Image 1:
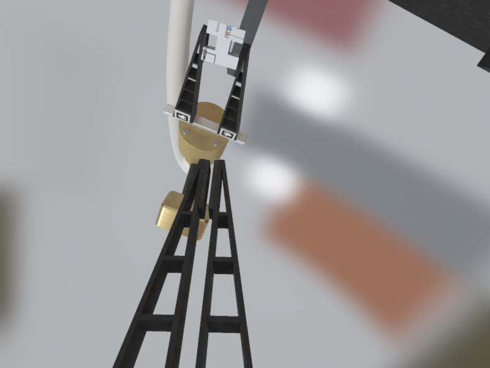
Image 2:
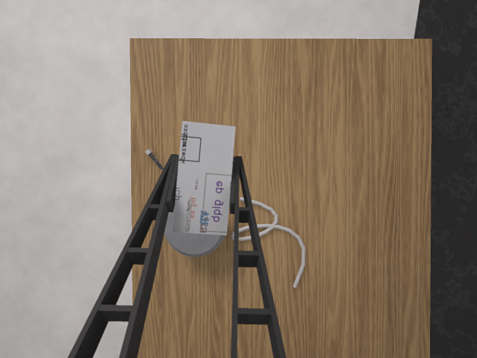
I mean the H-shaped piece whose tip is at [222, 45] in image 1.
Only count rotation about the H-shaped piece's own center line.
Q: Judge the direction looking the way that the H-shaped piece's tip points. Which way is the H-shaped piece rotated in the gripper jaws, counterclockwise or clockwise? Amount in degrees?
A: 6° clockwise
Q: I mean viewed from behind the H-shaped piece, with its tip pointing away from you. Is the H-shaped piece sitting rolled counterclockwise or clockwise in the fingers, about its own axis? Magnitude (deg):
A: 6° clockwise
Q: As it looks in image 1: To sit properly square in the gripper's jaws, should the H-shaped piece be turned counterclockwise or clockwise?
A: clockwise
